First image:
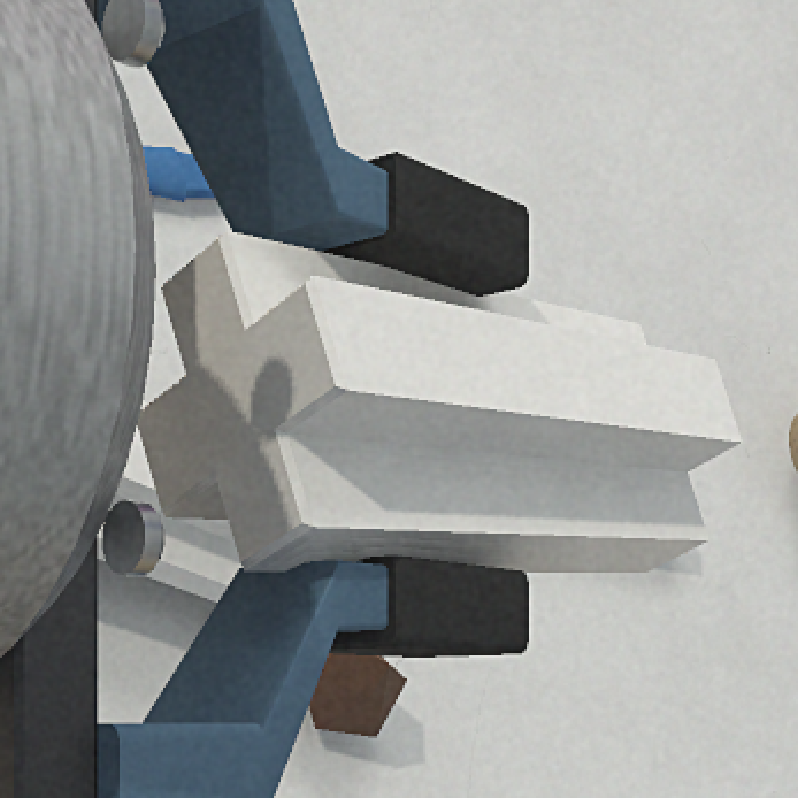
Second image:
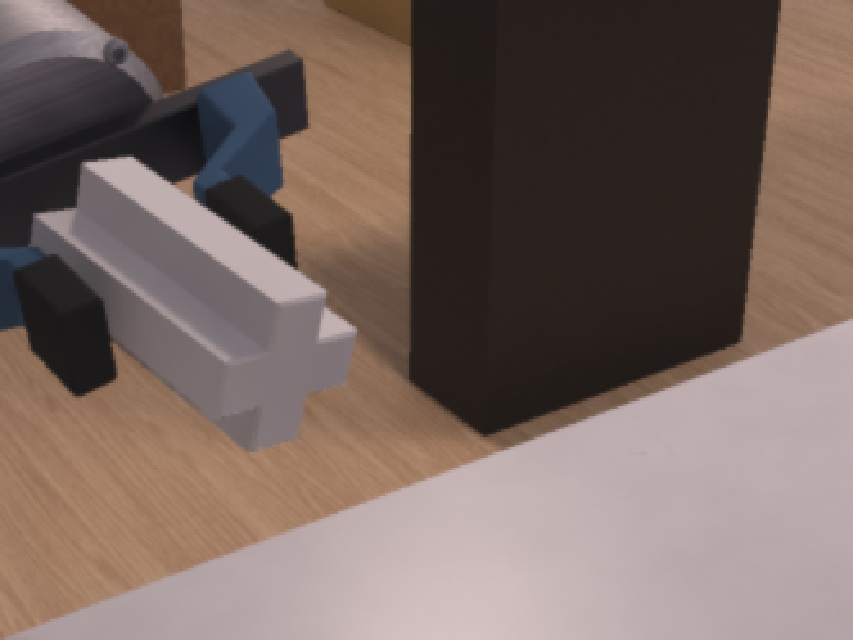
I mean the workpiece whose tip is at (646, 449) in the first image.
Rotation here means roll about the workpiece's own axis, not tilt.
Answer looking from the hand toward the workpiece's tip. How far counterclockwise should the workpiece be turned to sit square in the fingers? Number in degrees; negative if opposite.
-18
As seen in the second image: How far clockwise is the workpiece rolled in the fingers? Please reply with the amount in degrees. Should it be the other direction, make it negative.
+18
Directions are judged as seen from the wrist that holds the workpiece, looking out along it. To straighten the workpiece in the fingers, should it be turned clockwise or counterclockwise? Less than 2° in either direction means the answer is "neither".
clockwise
